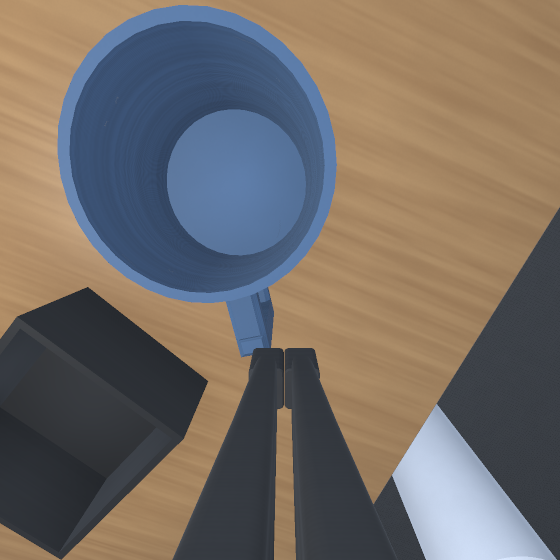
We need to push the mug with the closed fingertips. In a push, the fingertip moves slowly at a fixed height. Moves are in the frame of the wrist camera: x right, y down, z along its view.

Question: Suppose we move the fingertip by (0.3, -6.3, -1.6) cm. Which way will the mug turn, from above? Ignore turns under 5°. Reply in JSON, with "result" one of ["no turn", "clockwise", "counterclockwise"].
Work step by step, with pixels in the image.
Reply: The push goes from (284, 365) to (295, 178).
In the image, it goes mostly up.
The center of mass is at (229, 195). Projected to the push's height, it's at (207, 192).
The push's line passes right of the center of mass.
Pushing up, right of the center of mass, turns it counterclockwise.
Answer: {"result": "counterclockwise"}

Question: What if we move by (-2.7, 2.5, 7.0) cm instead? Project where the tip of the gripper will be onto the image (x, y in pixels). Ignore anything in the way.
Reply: (237, 373)

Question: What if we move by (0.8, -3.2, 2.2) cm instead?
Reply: (301, 277)

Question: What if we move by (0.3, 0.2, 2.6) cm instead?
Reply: (289, 354)

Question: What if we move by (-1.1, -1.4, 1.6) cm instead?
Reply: (256, 321)
